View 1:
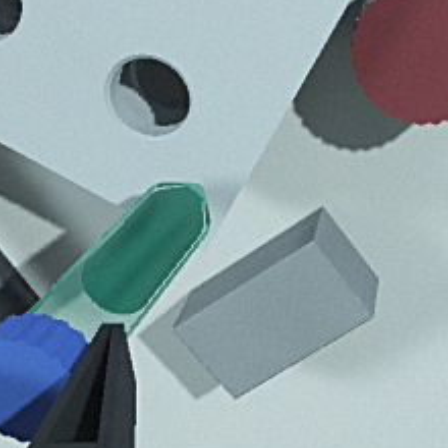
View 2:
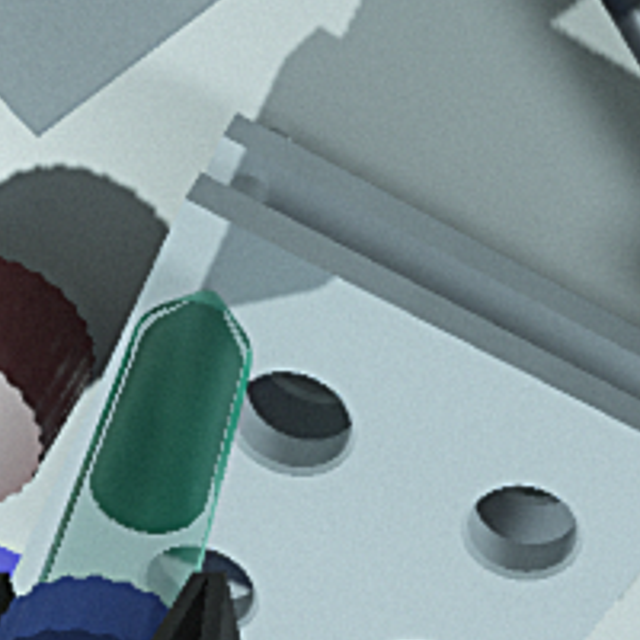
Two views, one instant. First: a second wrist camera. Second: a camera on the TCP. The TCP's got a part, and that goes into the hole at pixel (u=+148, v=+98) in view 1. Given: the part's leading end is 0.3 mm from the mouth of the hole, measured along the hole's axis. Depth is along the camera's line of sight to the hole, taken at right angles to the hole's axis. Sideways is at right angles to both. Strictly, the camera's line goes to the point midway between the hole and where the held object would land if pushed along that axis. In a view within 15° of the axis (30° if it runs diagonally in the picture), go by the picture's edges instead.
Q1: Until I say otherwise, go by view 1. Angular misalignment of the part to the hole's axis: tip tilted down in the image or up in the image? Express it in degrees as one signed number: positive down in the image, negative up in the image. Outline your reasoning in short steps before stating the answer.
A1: Tip at [196, 190]
50 mm back along its center line: [84, 320]
If it were straight, that would be at [120, 315]
The difference has a component of 6.2 px down in the image
At about 6.12 px/mm, that's 6.2 / 6.12 = 1.0 mm
Its rear end leans asin(1.0 / 50) = 1° that way, so its tip points up in the image
Answer: -1
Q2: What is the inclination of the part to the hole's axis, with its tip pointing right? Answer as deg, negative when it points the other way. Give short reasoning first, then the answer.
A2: Tip at [196, 190]
50 mm back along its center line: [84, 320]
If it were straight, that would be at [120, 315]
The difference has a component of 37.7 px left
At about 6.84 px/mm, that's 37.7 / 6.84 = 5.5 mm
Its rear end leans asin(5.5 / 50) = 6° that way, so its tip points right
Answer: 6
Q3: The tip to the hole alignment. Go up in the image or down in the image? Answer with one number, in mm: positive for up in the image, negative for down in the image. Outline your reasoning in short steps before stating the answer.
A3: Tip at [196, 190], hole at [148, 98]
Gap along the axis ≈ 0.3 mm
Pushed straight in, it lands at [196, 190]
Its miss has a component of 92.0 px down in the image
Scale that way ≈ 5.2 px/mm
Offset = 92.0 / 5.2 = 17.7 mm
Answer: 17.7
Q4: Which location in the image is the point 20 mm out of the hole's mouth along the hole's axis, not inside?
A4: [117, 133]
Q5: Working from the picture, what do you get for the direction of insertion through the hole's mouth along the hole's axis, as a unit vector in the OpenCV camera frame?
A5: [0.00, -0.46, 0.89]
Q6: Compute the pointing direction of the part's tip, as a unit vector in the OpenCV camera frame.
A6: [0.11, -0.48, 0.87]
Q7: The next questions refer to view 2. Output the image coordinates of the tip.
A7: [208, 301]
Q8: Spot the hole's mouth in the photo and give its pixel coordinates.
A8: [291, 424]
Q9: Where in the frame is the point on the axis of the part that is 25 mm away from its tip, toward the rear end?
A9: [172, 415]
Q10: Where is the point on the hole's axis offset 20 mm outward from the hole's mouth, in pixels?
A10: [253, 522]
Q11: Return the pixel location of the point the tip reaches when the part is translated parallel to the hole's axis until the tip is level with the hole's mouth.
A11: [209, 300]
